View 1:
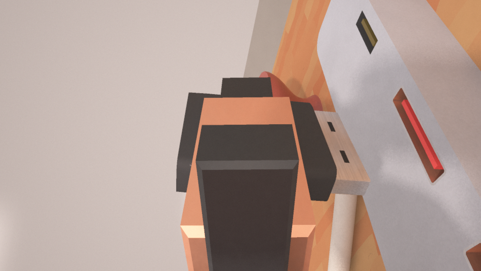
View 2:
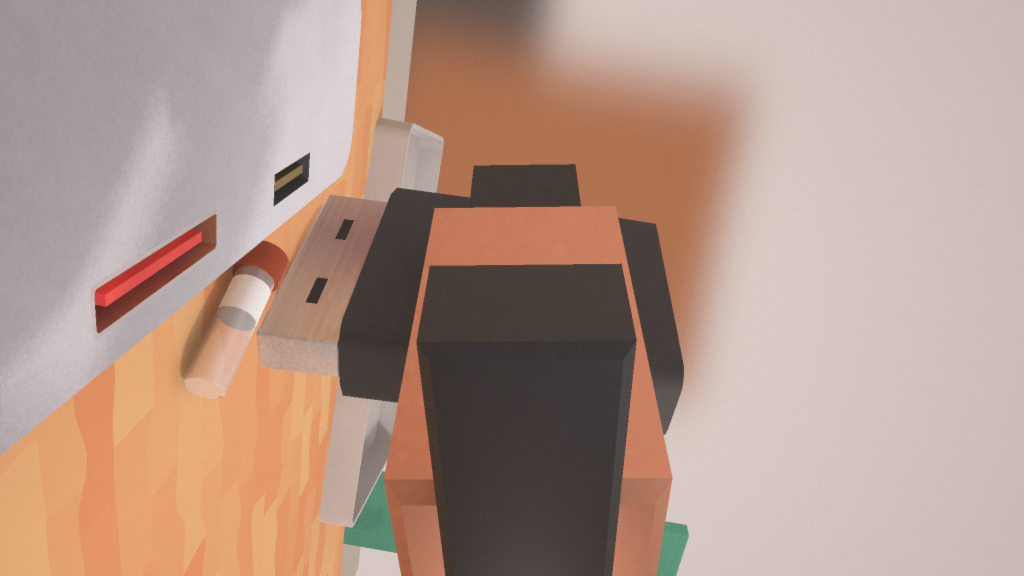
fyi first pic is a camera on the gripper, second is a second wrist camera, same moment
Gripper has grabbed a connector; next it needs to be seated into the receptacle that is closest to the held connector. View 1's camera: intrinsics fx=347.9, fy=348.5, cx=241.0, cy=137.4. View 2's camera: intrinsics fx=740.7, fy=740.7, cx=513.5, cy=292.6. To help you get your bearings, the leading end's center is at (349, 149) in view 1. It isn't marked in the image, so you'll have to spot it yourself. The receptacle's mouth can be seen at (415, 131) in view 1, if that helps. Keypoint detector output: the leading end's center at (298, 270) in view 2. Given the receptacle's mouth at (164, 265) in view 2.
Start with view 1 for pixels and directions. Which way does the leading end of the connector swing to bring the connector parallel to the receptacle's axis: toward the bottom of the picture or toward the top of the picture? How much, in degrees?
Up, 1°
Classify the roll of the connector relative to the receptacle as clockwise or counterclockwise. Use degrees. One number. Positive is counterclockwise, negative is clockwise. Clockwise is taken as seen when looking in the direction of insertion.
14
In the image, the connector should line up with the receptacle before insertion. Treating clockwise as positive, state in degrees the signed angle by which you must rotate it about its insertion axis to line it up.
+14°
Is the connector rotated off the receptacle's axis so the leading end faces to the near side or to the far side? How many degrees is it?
Near side, 3°
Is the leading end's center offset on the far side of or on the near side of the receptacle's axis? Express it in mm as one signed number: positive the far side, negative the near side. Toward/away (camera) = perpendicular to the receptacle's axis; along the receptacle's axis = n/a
0.6
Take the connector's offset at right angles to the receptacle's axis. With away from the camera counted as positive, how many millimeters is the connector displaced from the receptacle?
0.6 mm
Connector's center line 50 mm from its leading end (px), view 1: (186, 136)
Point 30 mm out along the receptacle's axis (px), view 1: (325, 125)
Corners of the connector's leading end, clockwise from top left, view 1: (337, 111), (371, 180), (364, 196), (332, 125)
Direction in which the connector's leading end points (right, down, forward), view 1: [0.99, 0.08, 0.10]
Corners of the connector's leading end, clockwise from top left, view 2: (329, 193), (330, 224), (259, 368), (255, 332)
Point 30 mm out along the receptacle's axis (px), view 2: (364, 300)
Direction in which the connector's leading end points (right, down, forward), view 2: [-0.99, -0.13, -0.03]
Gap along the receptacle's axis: 21.5 mm
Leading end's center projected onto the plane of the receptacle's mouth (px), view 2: (146, 243)
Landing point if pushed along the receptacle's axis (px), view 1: (412, 153)
